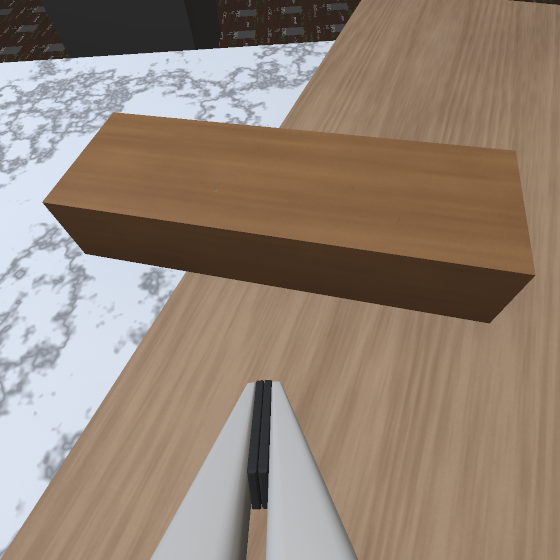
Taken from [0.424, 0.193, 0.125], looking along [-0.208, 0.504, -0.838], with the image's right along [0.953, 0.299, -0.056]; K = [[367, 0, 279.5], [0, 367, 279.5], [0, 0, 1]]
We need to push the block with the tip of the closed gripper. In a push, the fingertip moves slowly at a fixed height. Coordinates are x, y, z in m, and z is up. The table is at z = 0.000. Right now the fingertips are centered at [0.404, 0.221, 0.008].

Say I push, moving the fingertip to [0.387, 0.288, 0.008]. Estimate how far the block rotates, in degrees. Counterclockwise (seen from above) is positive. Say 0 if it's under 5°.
0

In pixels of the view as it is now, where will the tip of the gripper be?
[279, 228]

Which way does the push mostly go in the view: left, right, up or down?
up

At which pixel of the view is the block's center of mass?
[281, 206]

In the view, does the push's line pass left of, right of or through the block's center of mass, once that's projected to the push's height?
Through it
